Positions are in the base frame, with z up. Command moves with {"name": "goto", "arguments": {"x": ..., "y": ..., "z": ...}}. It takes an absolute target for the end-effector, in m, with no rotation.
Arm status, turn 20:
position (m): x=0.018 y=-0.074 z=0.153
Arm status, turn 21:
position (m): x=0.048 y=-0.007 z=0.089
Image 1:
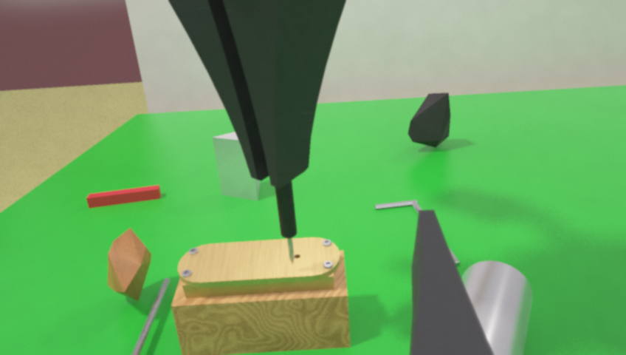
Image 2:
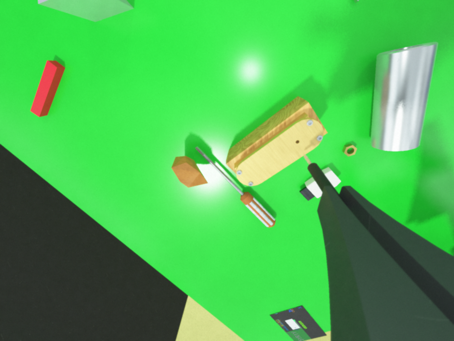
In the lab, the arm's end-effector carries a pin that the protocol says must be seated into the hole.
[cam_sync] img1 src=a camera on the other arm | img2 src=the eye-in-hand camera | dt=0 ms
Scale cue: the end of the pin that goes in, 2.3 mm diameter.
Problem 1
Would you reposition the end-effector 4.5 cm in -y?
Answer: {"name": "goto", "arguments": {"x": 0.048, "y": -0.052, "z": 0.089}}
